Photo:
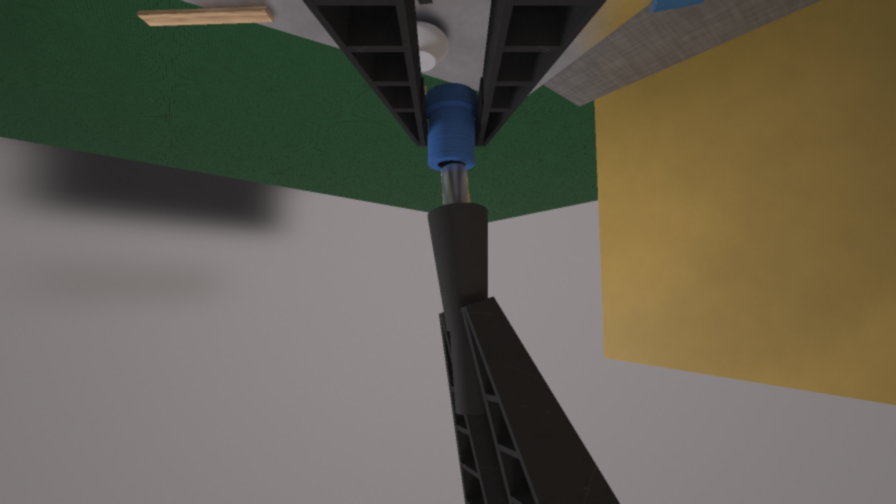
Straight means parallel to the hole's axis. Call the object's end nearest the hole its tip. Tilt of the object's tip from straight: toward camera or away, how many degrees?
Away, 11°

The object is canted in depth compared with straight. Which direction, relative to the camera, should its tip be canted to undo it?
Toward the camera

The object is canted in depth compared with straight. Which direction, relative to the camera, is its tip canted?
Away from the camera

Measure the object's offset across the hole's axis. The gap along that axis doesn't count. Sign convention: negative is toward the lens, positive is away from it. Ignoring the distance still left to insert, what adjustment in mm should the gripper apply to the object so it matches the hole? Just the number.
2

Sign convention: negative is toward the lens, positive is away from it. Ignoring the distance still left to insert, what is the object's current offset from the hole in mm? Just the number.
-2

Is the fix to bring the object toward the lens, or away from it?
Away from the lens, 2 mm.

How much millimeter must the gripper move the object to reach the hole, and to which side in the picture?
1 mm to the left

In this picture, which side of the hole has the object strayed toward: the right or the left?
It has strayed toward the right.

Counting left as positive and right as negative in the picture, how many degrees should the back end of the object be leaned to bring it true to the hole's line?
4°

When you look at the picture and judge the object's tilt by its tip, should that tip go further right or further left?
The tip should go further right.

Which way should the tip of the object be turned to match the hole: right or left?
Right
